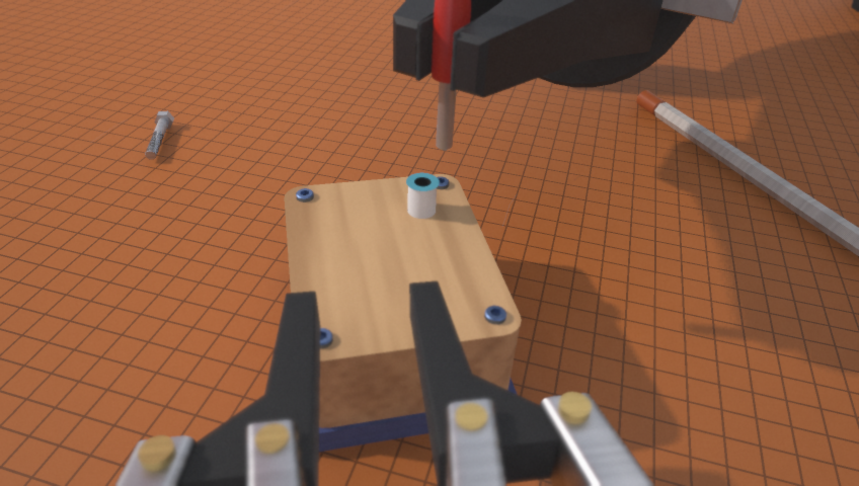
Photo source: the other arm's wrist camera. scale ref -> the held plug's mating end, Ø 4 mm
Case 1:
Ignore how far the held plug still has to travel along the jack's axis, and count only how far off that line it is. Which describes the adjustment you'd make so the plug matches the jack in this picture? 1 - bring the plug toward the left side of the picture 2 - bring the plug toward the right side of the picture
1
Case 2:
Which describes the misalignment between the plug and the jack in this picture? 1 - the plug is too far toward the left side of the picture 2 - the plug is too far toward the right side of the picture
2
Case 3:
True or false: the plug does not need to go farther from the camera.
False
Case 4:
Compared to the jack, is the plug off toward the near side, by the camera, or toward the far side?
Toward the near side, 3 mm.
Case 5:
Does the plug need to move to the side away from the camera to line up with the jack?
Yes
